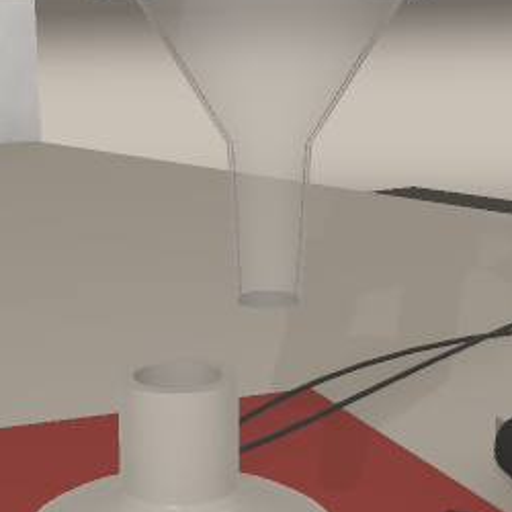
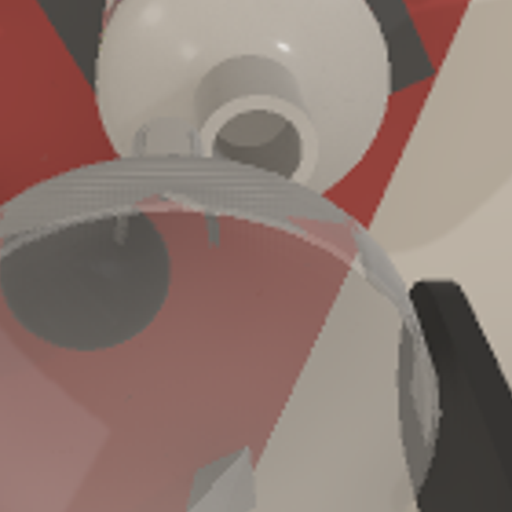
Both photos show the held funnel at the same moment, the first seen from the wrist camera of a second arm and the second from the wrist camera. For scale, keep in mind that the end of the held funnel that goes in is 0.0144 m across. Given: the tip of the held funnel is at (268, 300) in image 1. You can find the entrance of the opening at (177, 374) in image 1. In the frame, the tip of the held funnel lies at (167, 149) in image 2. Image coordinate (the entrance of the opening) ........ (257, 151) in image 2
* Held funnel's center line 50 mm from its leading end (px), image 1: (270, 5)
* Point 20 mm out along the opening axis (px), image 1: (176, 263)
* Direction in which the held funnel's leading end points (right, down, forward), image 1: [0.02, 0.97, 0.25]
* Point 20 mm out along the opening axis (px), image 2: (268, 205)
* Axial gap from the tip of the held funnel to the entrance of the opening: 12.0 mm
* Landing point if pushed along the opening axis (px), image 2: (166, 119)
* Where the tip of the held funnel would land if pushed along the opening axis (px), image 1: (267, 365)
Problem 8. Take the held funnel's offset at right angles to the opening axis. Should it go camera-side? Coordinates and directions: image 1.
Yes.
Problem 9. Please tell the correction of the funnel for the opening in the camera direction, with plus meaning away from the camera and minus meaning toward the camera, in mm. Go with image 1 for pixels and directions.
-5.3 mm
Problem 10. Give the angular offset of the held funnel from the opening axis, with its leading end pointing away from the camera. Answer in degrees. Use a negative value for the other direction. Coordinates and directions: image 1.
-1
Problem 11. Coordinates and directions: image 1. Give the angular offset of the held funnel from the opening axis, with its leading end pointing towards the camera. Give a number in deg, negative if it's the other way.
1
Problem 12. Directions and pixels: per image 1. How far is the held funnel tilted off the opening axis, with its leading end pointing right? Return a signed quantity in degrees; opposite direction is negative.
0
